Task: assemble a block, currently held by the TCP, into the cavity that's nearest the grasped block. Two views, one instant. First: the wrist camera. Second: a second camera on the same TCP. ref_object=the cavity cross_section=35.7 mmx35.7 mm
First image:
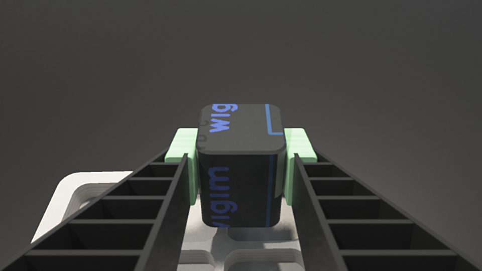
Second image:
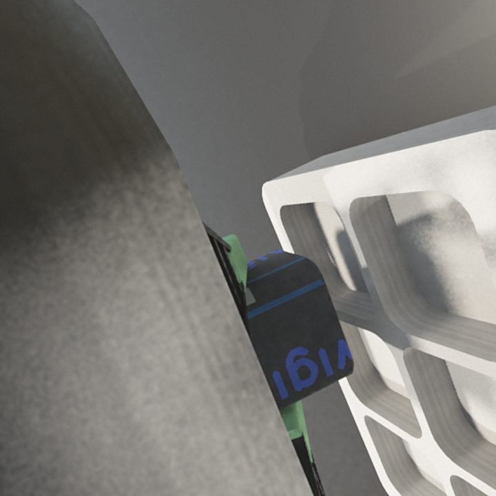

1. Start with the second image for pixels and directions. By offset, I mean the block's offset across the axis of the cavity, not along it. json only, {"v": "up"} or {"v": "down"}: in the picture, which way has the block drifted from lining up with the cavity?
{"v": "down"}
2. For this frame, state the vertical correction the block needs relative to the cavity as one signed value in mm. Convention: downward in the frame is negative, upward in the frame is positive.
+10.4 mm
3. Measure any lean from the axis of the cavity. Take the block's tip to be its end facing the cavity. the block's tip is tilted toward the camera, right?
yes
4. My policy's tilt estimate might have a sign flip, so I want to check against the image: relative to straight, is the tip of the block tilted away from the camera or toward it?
The tip is tilted toward the camera.
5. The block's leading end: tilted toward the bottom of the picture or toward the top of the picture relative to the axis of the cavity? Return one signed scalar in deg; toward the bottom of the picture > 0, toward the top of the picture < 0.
+4.6
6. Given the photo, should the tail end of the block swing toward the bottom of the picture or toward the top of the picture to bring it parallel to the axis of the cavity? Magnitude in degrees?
4.6° down
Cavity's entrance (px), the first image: (263, 207)
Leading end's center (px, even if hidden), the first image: (241, 199)
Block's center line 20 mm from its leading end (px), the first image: (241, 166)
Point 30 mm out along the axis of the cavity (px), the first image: (263, 165)
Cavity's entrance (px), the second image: (322, 259)
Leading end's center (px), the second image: (314, 305)
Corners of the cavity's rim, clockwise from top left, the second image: (274, 205), (333, 199), (381, 325), (314, 302)
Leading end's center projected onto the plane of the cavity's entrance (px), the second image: (338, 291)
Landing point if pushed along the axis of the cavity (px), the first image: (241, 210)
